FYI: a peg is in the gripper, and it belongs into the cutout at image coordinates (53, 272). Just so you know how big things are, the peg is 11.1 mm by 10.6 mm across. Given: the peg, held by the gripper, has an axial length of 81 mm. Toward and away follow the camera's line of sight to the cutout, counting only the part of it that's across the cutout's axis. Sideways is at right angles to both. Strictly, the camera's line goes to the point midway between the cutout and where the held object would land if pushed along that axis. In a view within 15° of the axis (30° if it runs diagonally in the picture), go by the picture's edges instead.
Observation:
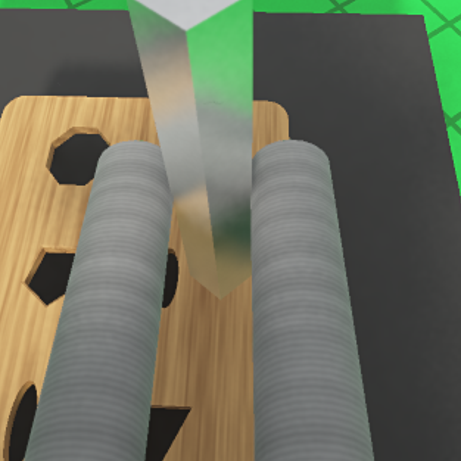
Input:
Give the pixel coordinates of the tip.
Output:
(221, 264)

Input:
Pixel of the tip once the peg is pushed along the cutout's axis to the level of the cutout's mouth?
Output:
(225, 297)

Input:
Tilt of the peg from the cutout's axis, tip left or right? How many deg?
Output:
0°

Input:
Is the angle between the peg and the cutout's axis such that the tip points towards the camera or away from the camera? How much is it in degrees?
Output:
0°

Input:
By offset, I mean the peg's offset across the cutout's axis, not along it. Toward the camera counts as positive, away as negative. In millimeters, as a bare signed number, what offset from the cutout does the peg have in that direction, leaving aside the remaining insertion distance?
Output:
23.3

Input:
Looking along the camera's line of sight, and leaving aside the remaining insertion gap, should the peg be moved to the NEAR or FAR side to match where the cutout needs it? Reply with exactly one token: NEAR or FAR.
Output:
FAR

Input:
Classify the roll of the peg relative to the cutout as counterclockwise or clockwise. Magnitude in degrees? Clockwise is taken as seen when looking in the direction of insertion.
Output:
counterclockwise, 2°

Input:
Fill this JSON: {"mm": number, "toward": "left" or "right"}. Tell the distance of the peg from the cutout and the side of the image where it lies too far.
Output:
{"mm": 29.0, "toward": "right"}
